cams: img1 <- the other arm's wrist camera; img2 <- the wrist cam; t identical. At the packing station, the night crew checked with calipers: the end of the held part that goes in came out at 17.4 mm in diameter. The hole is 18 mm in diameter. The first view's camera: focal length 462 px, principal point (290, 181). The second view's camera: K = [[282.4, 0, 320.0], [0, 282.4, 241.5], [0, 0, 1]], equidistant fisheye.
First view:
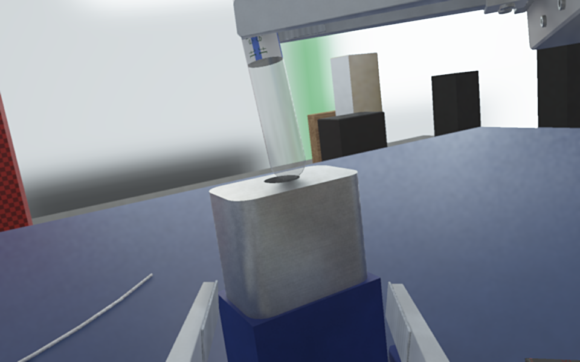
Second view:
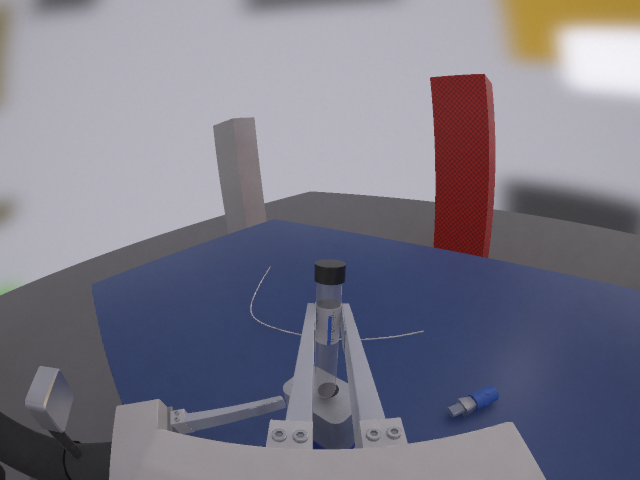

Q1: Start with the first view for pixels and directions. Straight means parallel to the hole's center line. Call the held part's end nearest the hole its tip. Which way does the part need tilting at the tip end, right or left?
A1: Left
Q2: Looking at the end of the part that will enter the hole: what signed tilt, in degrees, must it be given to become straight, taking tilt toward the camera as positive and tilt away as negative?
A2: -9°
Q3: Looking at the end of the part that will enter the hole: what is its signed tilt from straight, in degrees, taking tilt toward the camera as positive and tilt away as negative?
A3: 9°
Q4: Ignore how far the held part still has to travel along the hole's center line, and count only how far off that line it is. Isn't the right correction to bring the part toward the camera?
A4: No
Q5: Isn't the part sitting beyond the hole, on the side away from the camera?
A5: No
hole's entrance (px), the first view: (281, 179)
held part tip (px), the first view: (291, 179)
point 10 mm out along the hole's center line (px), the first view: (279, 159)
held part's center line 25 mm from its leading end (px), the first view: (280, 128)
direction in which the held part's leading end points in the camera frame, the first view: [0.22, 0.97, 0.04]
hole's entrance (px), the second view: (328, 389)
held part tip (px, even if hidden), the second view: (324, 395)
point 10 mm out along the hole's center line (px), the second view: (327, 382)
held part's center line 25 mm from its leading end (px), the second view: (325, 372)
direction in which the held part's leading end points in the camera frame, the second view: [-0.03, 0.98, 0.19]
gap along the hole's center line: 0.4 mm
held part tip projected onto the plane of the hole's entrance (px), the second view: (324, 395)
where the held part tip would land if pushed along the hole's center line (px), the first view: (291, 179)
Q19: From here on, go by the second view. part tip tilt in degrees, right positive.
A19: -7
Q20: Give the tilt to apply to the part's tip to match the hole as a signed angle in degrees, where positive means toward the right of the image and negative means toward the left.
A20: +7°
